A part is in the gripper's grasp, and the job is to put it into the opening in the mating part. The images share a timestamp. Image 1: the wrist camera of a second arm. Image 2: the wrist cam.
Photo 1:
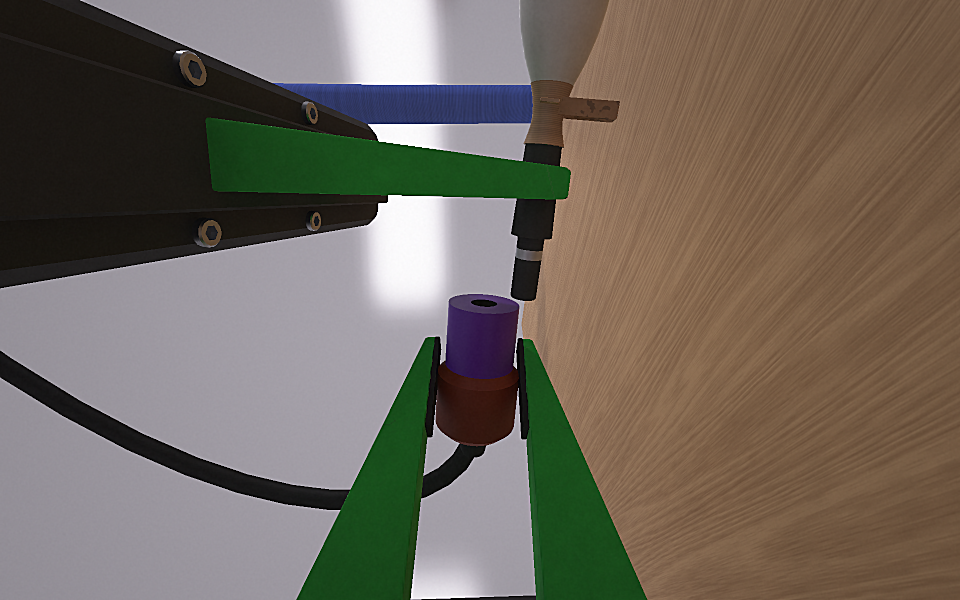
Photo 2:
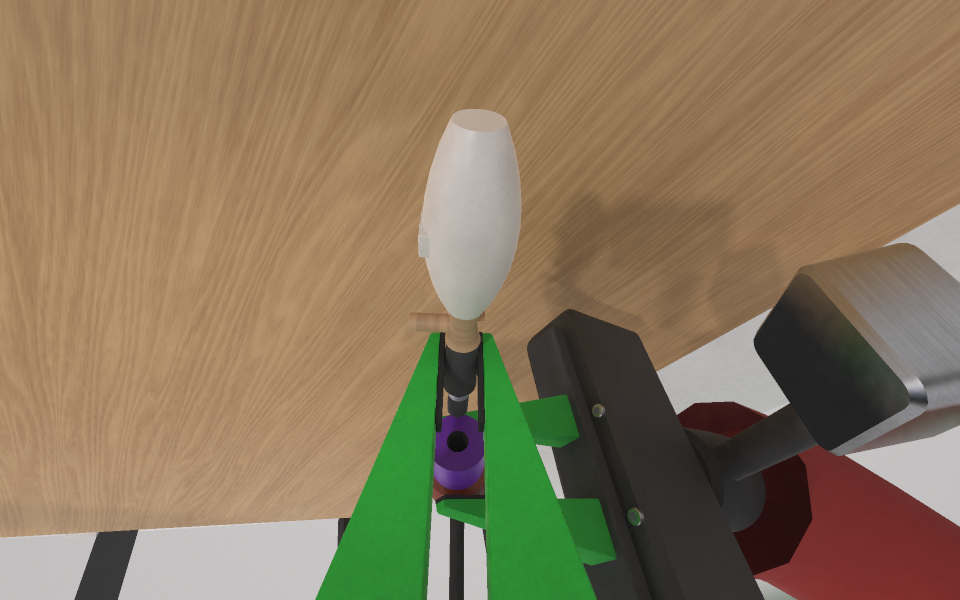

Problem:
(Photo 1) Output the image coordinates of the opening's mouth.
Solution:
(484, 303)

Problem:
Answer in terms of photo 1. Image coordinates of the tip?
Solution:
(522, 297)

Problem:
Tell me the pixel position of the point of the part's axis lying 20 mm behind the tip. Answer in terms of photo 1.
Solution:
(536, 197)

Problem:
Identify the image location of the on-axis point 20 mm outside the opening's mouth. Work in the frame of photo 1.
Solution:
(491, 204)

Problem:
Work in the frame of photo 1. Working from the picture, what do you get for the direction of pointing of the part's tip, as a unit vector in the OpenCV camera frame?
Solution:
[-0.10, 0.95, 0.30]

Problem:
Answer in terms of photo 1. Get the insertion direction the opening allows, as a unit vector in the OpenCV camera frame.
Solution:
[-0.07, 0.96, 0.26]

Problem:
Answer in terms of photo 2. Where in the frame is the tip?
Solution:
(457, 408)

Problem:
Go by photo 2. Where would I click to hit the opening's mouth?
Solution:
(457, 441)

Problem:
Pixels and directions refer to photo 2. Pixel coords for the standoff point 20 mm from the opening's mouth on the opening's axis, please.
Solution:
(458, 402)

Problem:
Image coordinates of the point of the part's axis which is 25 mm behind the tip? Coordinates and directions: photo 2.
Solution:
(461, 350)

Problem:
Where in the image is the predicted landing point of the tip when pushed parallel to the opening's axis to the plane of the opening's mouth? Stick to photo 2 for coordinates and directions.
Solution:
(457, 412)

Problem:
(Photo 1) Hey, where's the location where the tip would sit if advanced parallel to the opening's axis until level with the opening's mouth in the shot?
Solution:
(521, 306)

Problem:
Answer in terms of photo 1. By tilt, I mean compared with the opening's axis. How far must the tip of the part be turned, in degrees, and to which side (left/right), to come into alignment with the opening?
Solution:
2 degrees, right

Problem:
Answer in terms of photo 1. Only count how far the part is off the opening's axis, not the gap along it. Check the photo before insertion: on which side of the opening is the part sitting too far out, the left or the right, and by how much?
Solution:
The right, 7.9 mm

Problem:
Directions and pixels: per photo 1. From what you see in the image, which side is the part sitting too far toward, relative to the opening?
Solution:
The right

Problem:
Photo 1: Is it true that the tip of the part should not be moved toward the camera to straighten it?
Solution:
No

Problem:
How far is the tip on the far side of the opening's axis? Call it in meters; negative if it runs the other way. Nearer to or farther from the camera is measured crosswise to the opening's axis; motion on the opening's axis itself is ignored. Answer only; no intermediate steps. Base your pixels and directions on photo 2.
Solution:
+0.0079

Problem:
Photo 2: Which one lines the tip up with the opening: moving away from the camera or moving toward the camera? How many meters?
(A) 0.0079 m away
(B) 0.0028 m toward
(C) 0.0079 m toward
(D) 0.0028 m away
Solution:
C

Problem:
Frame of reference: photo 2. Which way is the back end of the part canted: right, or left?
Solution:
It's canted right.

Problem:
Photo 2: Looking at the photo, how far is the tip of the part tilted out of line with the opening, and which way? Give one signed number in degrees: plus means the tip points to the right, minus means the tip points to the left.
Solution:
-2°
